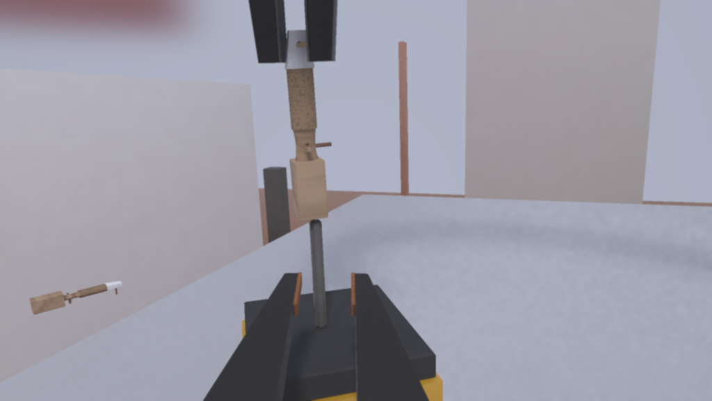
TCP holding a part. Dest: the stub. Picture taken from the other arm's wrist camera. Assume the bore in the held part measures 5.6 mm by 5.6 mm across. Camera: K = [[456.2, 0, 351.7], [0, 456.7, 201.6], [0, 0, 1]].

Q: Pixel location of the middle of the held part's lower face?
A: [311, 215]
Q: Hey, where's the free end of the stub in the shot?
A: [315, 219]
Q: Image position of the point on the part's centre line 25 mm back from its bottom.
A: [306, 159]
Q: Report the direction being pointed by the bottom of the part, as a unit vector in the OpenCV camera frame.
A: [0.05, 0.96, 0.28]
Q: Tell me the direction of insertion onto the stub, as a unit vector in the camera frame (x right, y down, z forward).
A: [0.04, 0.98, 0.20]
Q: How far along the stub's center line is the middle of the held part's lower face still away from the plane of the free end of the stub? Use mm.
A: 1.8 mm
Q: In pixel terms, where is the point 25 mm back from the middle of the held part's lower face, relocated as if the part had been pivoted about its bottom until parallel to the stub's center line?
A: [307, 158]
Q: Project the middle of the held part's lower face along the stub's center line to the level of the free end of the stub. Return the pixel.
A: [311, 219]
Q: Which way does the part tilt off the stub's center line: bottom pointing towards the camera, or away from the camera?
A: Away
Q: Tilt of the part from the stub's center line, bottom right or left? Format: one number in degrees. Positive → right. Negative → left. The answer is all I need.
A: 1
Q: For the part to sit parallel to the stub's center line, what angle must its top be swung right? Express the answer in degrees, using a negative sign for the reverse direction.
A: 1
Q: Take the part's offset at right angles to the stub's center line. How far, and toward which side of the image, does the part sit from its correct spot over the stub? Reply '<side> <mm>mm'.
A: left 1.7mm
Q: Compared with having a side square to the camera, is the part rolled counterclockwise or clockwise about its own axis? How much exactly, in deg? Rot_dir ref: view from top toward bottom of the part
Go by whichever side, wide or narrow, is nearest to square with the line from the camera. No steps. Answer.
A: 13° counterclockwise
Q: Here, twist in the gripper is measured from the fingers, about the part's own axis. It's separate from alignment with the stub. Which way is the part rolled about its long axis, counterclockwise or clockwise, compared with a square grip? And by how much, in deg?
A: 25° counterclockwise
